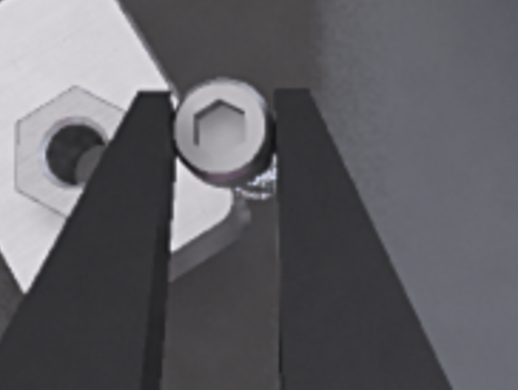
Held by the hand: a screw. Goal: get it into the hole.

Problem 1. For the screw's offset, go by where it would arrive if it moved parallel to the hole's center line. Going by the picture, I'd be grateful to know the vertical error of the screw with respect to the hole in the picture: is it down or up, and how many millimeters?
Down, 3.6 mm

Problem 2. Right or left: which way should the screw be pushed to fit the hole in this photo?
It should be pushed to the left.

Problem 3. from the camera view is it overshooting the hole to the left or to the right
to the right

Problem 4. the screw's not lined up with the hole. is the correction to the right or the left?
to the left
